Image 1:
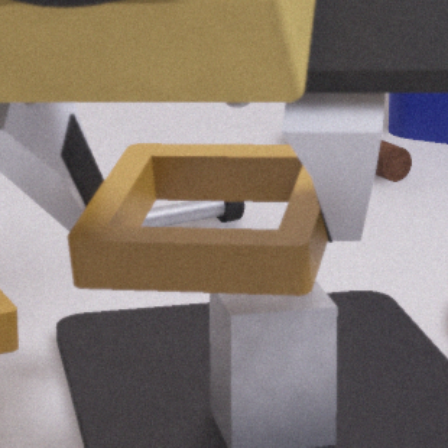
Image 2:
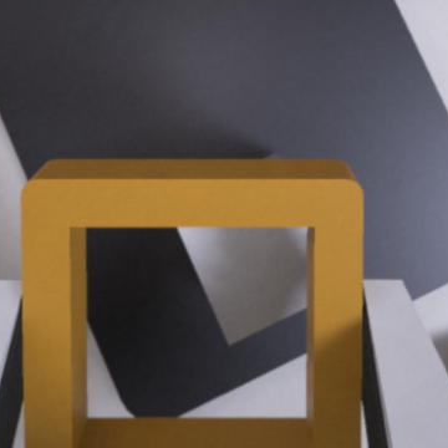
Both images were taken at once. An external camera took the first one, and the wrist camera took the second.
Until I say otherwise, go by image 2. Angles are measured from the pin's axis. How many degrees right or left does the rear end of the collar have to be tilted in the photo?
2.4° right.
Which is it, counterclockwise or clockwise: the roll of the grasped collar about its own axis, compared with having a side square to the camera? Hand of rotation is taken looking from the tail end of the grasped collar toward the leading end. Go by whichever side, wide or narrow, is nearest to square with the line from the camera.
counterclockwise
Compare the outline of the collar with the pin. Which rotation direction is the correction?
Counterclockwise
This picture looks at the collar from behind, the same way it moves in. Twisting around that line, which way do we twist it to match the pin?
Counterclockwise.
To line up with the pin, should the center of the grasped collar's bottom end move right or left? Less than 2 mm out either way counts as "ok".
right
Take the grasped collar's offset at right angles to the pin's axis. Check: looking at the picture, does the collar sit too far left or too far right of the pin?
Too far left
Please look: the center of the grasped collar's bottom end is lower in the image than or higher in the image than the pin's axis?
lower
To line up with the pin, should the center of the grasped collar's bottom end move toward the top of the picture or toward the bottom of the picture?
up
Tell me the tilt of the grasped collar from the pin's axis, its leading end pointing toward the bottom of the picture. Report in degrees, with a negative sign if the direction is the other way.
-8.8
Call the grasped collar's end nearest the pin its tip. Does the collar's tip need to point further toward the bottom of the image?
Yes
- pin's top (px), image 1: (271, 292)
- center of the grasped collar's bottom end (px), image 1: (214, 237)
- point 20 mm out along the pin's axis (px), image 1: (271, 196)
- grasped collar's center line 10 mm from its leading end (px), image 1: (210, 191)
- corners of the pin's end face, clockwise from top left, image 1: (209, 278), (308, 271), (337, 306), (230, 315)
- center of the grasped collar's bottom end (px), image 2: (196, 310)
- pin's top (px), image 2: (260, 256)
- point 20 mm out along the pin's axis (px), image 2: (271, 291)
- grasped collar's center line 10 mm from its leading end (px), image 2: (192, 345)
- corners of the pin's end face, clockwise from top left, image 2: (176, 225), (291, 170), (345, 288), (228, 345)
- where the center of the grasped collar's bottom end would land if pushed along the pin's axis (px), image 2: (197, 286)
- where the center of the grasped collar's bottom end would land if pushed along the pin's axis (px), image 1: (215, 296)
